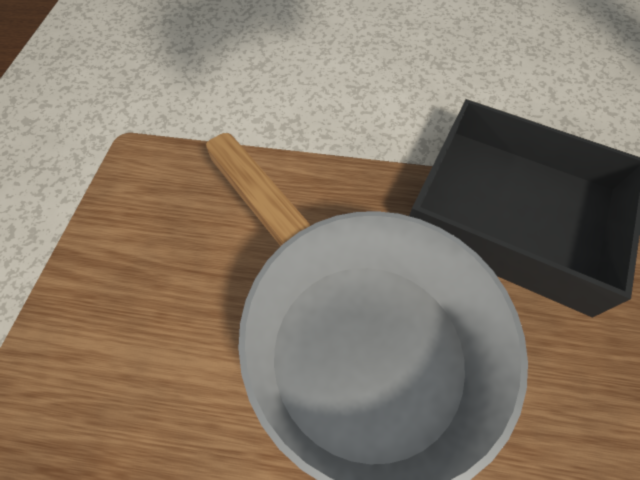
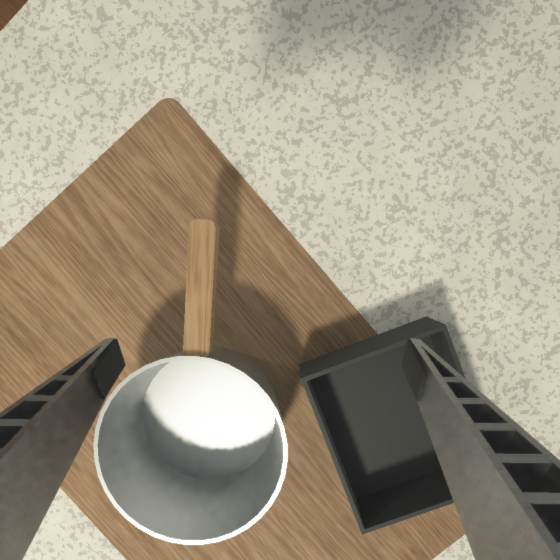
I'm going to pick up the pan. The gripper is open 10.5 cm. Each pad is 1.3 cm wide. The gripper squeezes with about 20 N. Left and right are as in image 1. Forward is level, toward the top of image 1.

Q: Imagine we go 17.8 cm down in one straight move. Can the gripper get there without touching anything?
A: No.
